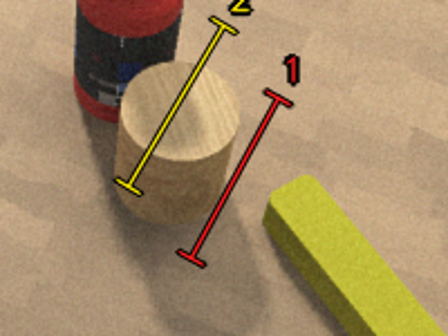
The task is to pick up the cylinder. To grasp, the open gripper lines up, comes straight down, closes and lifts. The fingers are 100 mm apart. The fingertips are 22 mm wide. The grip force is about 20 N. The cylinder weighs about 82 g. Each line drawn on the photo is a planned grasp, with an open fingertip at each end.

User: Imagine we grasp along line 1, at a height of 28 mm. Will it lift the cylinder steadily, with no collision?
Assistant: No.
